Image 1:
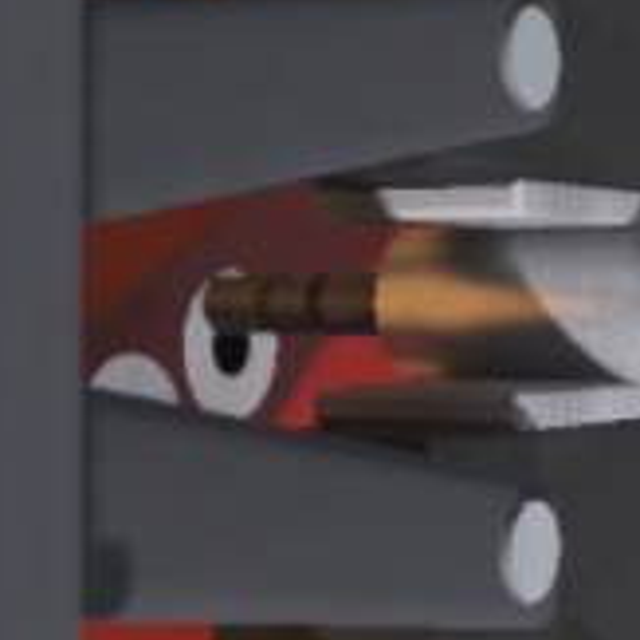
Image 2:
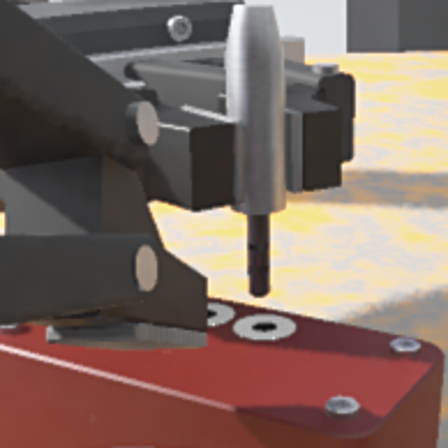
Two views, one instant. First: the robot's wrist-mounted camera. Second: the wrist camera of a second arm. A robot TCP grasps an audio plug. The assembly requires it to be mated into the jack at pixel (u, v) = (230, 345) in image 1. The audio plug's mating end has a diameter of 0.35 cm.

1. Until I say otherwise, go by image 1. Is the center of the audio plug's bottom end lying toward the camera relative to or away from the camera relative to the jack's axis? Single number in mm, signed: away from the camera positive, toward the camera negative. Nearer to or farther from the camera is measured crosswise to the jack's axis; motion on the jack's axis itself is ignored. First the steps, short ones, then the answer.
Image 1: tip at x=214, y=304, jack at x=230, y=345
Image 2: tip at x=259, y=295, jack at x=264, y=327
Let g be the gap along the axis, d the offset away from image 1's camera, and s the offset downward in image 1
s ≈ -2.5 mm
In image 1 it looks -1.0 mm out along the axis: 0.8 g + 0.6 d + 0.01 s = -1.0
In image 2 it looks 5.0 mm out along the axis: 0.92 g - 0.33 d - 0.21 s = 5.0
Solving: g = 2.9 mm, d = -5.5 mm
=> -5.5

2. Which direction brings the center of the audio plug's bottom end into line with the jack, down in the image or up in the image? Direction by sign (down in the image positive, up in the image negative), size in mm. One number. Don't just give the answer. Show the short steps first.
Tip at x=214, y=304, jack at x=230, y=345
Gap along the axis ≈ 2.9 mm
Pushed straight in, it lands at x=175, y=304
Its miss has a component of 41.4 px up in the image
Scale that way ≈ 16.54 px/mm
Offset = 41.4 / 16.54 = 2.5 mm
=> 2.5
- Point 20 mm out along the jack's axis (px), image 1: x=512, y=348
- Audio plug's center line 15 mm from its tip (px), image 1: x=432, y=304
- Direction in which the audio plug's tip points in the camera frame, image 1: [-0.91, 0.00, 0.42]
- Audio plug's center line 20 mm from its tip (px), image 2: x=257, y=168
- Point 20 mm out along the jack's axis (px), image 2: x=262, y=197
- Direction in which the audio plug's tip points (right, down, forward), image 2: [0.03, 0.89, 0.46]
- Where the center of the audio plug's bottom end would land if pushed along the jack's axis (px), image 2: x=259, y=312

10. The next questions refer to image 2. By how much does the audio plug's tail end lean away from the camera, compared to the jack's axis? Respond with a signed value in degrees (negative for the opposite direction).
0

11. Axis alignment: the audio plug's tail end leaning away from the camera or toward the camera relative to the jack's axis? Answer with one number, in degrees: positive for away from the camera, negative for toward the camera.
0
